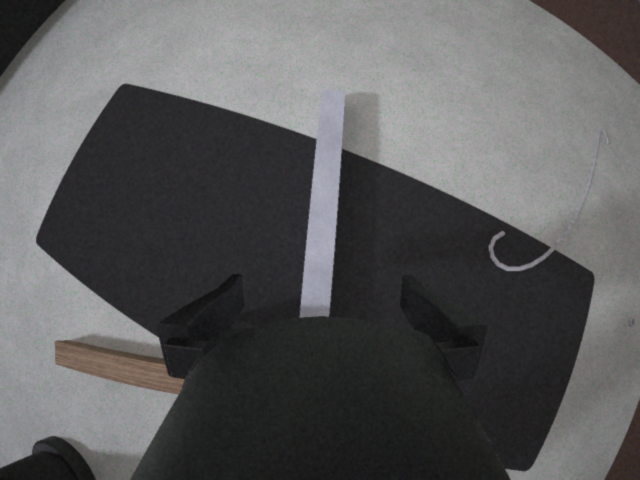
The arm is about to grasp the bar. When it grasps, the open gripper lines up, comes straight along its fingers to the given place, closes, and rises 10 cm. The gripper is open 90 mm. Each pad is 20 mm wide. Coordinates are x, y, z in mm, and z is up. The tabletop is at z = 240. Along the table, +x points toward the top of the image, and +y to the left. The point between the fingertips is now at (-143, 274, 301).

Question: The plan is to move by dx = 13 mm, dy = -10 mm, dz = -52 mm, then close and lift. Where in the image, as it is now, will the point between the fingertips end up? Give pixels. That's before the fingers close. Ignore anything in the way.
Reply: (336, 278)

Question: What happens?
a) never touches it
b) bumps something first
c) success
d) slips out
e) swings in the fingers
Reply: c

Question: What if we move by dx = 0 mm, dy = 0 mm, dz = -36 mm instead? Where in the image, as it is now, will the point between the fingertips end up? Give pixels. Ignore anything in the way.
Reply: (322, 294)

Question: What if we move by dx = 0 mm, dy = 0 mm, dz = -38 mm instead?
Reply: (322, 294)

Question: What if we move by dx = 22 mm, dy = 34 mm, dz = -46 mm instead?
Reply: (275, 263)

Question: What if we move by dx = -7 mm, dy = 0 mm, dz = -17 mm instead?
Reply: (322, 304)

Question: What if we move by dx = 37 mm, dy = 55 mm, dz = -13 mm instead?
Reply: (236, 233)

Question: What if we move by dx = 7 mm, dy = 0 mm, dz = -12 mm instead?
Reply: (322, 281)
